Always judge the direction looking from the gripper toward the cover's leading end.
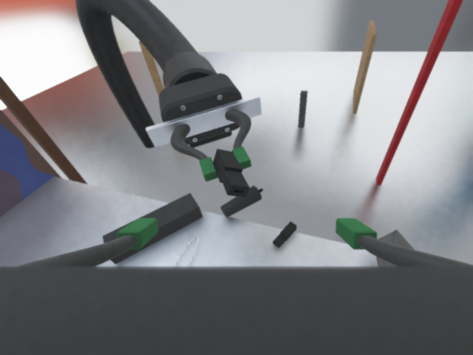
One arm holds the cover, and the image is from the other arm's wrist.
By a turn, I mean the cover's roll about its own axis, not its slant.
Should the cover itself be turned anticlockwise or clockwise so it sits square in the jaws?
clockwise
